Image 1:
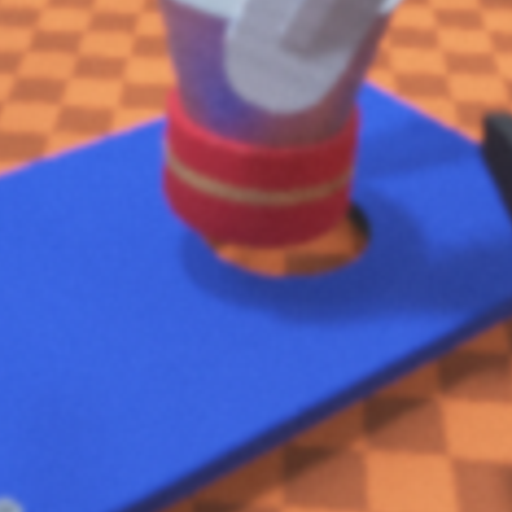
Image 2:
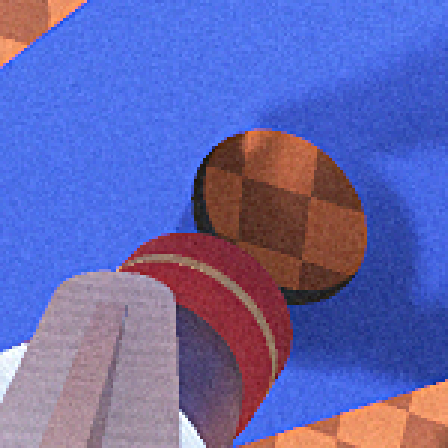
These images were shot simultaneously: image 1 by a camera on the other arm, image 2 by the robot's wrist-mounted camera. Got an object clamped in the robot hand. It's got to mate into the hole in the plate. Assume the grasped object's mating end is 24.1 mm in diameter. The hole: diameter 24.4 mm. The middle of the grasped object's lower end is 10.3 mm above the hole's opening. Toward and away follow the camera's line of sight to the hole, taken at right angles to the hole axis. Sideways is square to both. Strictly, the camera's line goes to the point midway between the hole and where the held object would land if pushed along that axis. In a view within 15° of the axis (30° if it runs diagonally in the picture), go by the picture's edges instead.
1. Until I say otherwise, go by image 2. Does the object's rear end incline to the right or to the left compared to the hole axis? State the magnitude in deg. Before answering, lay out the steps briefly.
Leading end at (207, 313)
10 mm back along its center line: (174, 355)
If it were straight, that would be at (171, 355)
The difference has a component of 1.6 px to the right
At about 8.25 px/mm, that's 1.6 / 8.25 = 0.2 mm
Its rear end leans asin(0.2 / 10) = 1° that way, so its leading end points to the left
Final answer: right, 1°
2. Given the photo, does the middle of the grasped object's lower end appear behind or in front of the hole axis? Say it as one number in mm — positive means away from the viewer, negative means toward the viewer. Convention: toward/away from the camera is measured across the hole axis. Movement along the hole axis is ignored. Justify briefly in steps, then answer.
Image 2: leading end at (207, 313), hole at (277, 221)
Image 1: leading end at (254, 198), hole at (284, 223)
Let g be the gap along the axis, d the offset away from image 2's camera, and s the offset to the right in image 2
s ≈ 0.8 mm
In image 2 it looks 14.6 mm out along the axis: 0.59 g + 0.81 d = 14.6
In image 1 it looks 2.9 mm out along the axis: 0.83 g - 0.5 d - 0.25 s = 2.9
Solving: g = 10.1 mm, d = 10.6 mm
Final answer: 10.6
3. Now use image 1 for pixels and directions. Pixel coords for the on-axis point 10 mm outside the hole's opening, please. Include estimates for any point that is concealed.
(288, 162)
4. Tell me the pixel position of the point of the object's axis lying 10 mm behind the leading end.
(261, 130)
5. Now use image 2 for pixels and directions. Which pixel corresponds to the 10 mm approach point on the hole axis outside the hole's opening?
(245, 259)
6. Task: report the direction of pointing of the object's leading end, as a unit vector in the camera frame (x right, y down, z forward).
[0.37, -0.60, 0.71]
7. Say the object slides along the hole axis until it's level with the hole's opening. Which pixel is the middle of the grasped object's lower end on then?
(239, 274)
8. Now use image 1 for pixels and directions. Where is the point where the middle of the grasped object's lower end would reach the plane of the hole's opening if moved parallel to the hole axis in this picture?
(250, 262)
